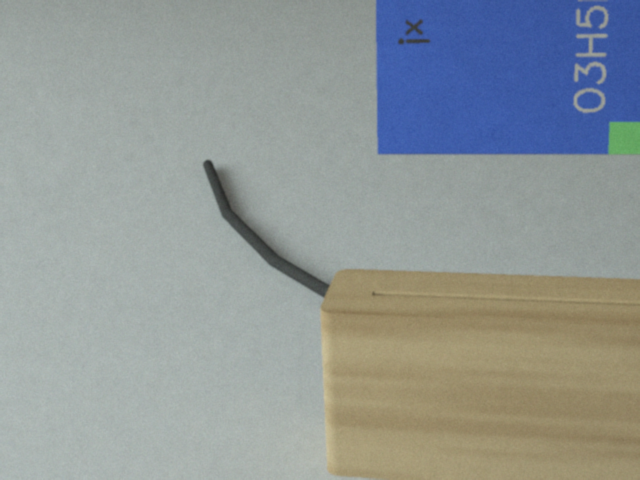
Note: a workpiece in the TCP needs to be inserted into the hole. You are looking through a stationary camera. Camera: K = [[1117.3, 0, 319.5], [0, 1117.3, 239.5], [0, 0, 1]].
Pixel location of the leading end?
[526, 154]

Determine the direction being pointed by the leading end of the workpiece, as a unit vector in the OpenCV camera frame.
[0.02, 0.97, 0.24]

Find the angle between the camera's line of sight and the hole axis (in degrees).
66°

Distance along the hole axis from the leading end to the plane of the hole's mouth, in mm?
29 mm

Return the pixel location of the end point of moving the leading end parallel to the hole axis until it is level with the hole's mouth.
[523, 299]

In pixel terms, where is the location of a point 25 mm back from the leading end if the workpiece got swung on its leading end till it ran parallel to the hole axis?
[530, 15]

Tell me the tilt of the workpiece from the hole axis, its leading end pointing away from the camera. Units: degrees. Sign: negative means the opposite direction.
-7

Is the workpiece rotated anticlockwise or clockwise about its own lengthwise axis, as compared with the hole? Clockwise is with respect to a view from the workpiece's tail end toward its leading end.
Anticlockwise

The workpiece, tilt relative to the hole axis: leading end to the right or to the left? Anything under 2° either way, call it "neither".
neither
